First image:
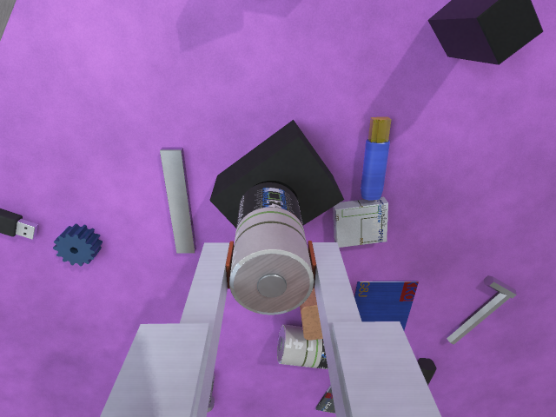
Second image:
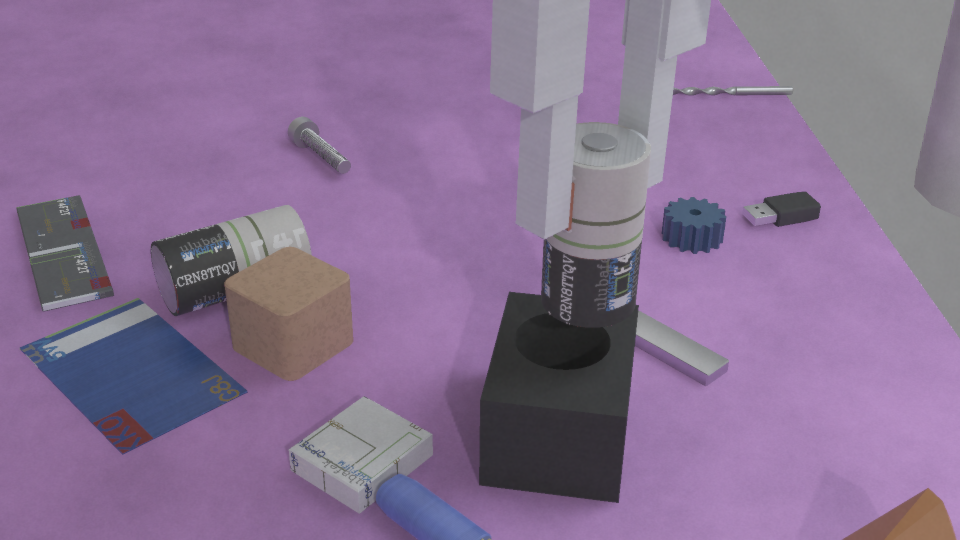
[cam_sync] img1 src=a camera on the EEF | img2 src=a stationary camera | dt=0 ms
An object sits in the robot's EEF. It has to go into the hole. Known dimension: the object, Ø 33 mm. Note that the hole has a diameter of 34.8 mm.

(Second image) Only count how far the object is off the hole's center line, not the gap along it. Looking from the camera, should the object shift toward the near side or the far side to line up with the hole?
Far side
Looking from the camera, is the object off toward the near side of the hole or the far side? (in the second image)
Near side
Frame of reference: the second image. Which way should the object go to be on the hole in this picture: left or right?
left
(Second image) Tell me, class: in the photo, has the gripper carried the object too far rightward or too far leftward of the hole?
It has carried it too far rightward.
